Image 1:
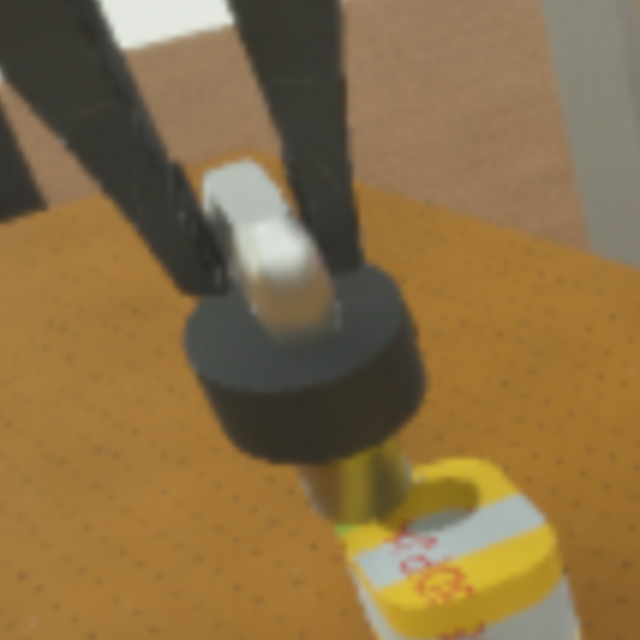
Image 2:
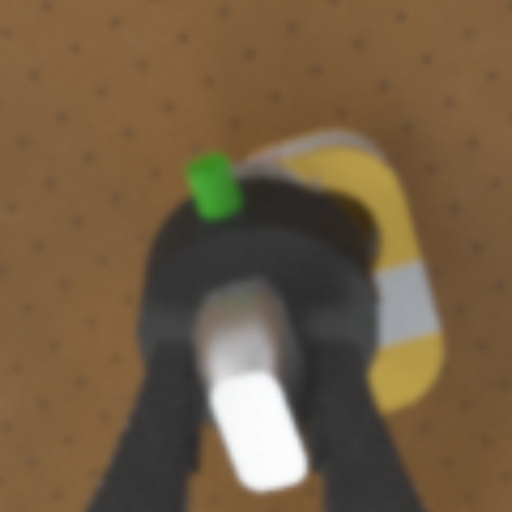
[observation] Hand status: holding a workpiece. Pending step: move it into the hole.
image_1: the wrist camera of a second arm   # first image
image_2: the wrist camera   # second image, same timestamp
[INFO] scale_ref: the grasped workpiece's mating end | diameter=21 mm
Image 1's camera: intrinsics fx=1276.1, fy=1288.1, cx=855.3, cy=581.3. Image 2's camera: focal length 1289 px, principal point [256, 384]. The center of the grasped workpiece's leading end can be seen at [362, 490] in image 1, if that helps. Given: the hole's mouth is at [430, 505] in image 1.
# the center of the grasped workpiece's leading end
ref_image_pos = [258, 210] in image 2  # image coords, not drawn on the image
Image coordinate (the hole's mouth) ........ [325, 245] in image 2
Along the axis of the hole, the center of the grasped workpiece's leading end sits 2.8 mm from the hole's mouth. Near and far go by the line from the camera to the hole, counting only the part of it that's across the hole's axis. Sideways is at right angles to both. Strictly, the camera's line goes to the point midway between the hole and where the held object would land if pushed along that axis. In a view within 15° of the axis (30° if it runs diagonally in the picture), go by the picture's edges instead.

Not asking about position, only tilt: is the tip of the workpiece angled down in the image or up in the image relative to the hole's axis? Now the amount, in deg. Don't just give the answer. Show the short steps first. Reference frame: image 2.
Tip at [258, 210]
50 mm back along its center line: [258, 355]
If it were straight, that would be at [254, 274]
The difference has a component of 83.6 px down in the image
At about 6.32 px/mm, that's 83.6 / 6.32 = 13.2 mm
Its back end leans asin(13.2 / 50) = 15° that way, so its tip points up in the image
Final answer: 15° up
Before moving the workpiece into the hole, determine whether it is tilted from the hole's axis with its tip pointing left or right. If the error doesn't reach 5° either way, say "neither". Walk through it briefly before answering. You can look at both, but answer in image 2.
Tip at [258, 210]
50 mm back along its center line: [258, 355]
If it were straight, that would be at [254, 274]
The difference has a component of 3.9 px right
At about 6.56 px/mm, that's 3.9 / 6.56 = 0.6 mm
Its back end leans asin(0.6 / 50) = 1° that way, so its tip points left
Final answer: neither
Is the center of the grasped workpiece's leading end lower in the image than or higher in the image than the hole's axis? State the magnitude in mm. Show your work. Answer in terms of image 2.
Tip at [258, 210], hole at [325, 245]
Gap along the axis ≈ 2.8 mm
Pushed straight in, it lands at [258, 207]
Its miss has a component of 37.5 px up in the image
Scale that way ≈ 5.2 px/mm
Offset = 37.5 / 5.2 = 7.2 mm
Final answer: 7.2 mm higher
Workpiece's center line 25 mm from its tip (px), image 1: [327, 400]
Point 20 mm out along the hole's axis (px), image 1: [403, 419]
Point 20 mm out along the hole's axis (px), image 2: [329, 270]
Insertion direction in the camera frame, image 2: [0.01, -0.32, 0.95]
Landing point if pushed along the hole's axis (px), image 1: [366, 501]
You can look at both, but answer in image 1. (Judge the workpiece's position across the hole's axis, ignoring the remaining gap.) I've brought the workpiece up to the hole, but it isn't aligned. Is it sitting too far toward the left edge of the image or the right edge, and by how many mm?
The left edge, 11.7 mm
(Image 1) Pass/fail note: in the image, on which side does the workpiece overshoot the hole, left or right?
Left
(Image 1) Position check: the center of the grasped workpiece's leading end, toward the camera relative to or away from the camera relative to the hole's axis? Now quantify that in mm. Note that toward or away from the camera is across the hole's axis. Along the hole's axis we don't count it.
8.9 mm away
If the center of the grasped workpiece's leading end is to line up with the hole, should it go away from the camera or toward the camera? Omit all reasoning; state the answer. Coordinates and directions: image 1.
Toward
